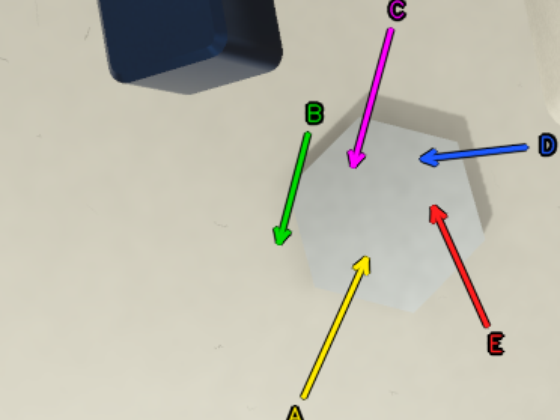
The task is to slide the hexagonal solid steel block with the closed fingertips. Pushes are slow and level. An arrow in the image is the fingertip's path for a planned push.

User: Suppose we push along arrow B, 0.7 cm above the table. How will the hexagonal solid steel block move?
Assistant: It slides, and turns counterclockwise by about 25° (seen from above).
